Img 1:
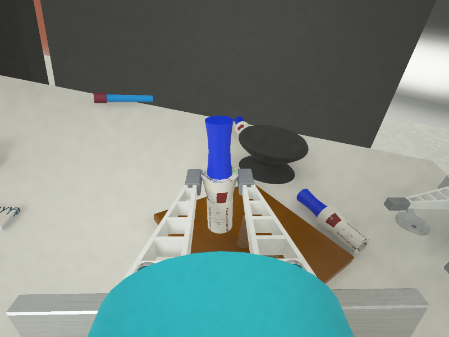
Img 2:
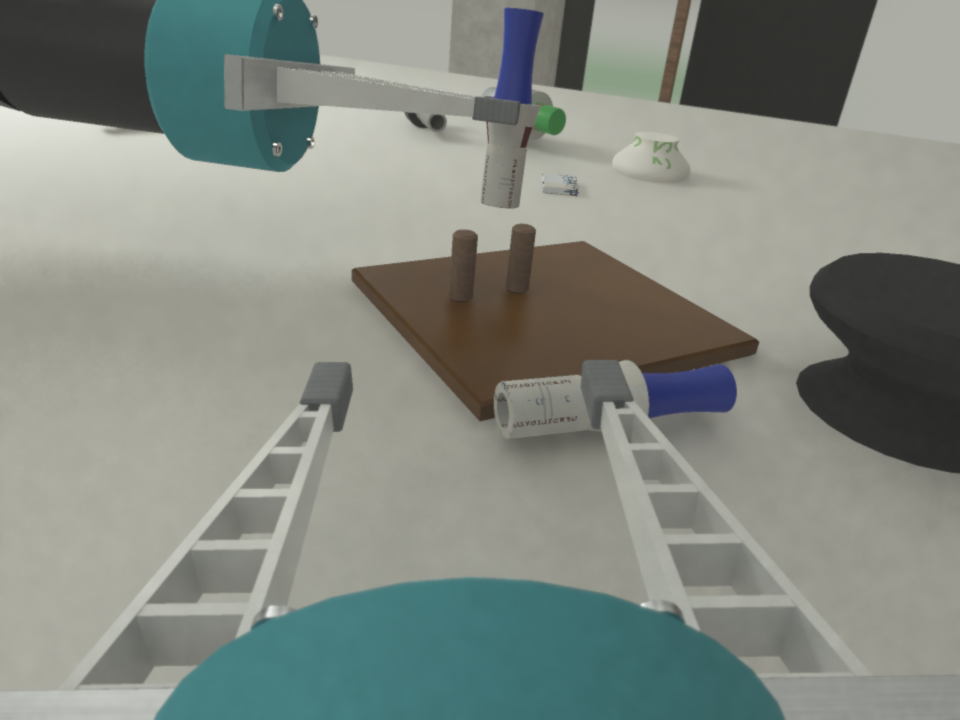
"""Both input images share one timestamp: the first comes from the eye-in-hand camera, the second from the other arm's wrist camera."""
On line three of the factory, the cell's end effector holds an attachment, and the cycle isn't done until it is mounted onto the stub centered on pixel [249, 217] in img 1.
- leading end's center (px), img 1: (220, 225)
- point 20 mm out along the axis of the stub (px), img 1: (255, 192)
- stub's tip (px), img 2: (524, 226)
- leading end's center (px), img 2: (499, 204)
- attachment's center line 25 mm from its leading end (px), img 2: (508, 134)
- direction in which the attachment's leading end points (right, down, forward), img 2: [-0.12, 0.92, 0.37]
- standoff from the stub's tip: 1.1 mm
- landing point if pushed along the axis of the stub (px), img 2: (499, 207)
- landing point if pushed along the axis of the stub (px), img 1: (219, 226)
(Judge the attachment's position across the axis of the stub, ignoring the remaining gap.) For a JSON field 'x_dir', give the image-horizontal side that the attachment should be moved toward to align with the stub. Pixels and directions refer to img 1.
right
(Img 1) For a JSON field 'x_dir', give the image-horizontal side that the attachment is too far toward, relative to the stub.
left
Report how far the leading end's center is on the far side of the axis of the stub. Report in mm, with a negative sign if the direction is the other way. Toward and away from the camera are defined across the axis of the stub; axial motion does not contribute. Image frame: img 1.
-14.3
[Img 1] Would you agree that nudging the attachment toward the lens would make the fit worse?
Yes
